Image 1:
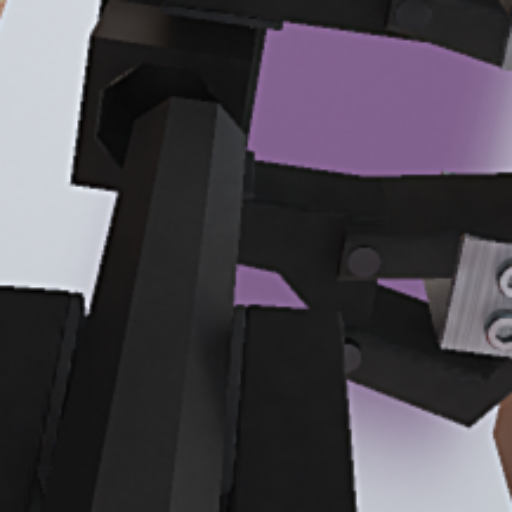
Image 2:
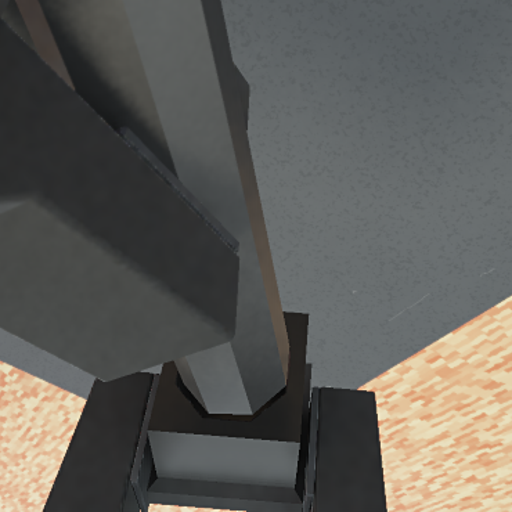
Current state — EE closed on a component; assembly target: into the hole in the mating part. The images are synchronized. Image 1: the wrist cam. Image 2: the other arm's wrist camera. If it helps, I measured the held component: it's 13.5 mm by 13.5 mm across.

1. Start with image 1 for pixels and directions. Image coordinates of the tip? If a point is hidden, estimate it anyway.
(188, 145)
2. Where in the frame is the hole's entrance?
(159, 124)
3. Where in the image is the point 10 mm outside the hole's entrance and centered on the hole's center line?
(149, 157)
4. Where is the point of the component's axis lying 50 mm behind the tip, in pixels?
(135, 481)
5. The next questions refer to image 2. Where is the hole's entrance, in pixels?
(234, 367)
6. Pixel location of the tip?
(238, 367)
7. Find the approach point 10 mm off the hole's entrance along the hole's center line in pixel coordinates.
(233, 329)
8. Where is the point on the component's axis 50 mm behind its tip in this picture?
(144, 67)
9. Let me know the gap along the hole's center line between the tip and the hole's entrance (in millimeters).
7.5 mm
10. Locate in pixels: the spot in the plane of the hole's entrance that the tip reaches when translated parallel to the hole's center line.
(238, 395)
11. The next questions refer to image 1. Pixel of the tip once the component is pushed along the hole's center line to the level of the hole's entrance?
(194, 120)
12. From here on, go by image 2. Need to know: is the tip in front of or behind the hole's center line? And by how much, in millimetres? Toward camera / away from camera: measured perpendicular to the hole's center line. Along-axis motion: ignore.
In front, 4.4 mm
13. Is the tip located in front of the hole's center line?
Yes
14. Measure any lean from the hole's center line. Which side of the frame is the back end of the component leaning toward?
Left
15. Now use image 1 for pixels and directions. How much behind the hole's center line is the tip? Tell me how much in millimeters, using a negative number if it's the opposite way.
-1.7
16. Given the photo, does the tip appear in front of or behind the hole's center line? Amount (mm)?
In front, 1.7 mm
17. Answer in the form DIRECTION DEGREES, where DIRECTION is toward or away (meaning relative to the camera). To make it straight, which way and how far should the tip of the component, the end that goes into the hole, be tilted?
away 8.0
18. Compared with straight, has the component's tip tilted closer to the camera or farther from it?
Closer to the camera.
